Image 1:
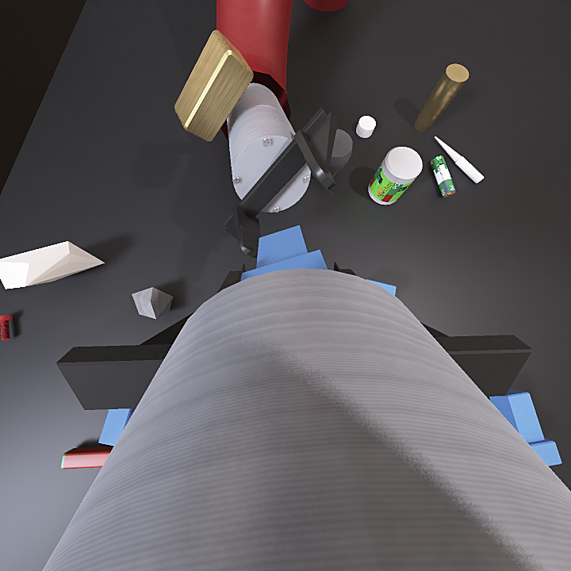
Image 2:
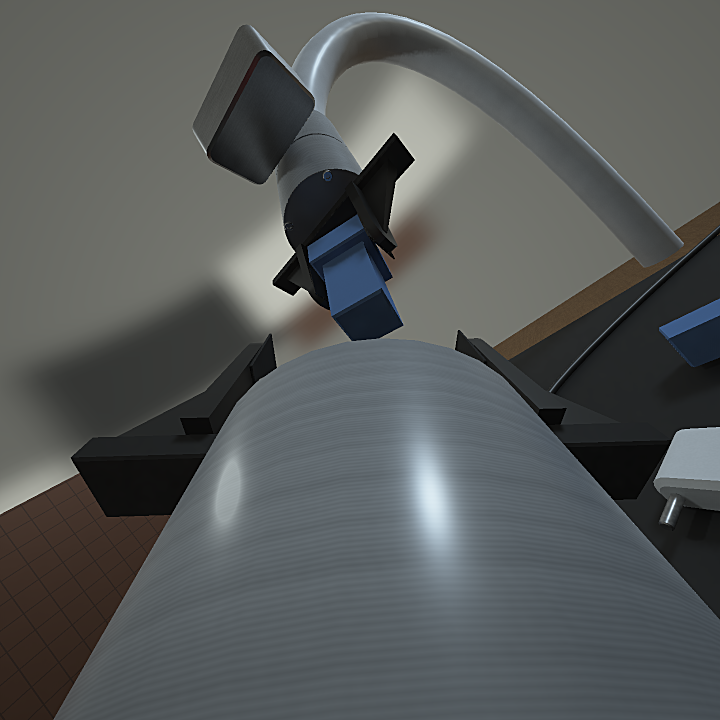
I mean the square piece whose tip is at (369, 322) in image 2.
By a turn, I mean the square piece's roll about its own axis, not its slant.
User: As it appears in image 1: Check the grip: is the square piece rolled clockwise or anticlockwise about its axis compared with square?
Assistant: Anticlockwise
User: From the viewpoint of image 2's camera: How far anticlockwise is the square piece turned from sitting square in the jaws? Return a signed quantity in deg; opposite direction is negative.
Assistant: -17.0
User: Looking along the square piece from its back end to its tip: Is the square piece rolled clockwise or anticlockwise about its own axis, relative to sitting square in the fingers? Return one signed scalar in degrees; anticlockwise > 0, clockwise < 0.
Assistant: 17.0
